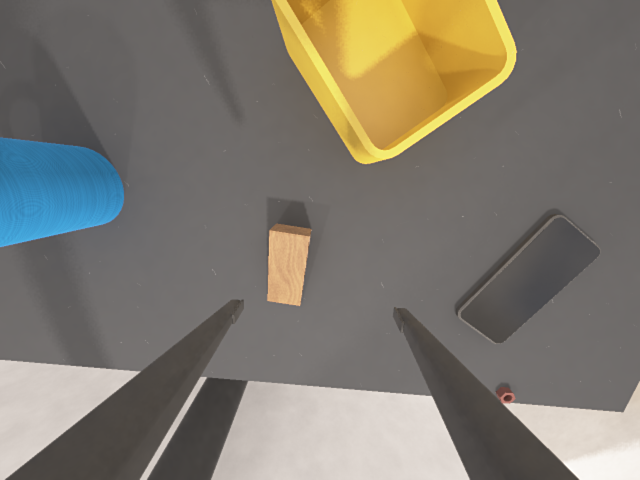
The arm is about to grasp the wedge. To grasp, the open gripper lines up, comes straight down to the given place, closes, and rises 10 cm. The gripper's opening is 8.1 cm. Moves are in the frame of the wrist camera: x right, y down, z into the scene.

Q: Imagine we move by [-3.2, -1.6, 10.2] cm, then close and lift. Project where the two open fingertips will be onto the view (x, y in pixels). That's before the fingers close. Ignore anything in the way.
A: [244, 259] and [328, 264]

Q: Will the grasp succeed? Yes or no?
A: No

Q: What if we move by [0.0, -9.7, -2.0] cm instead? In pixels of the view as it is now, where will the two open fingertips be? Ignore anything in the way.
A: [230, 105] and [406, 112]

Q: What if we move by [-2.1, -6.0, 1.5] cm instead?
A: [217, 199] and [350, 205]
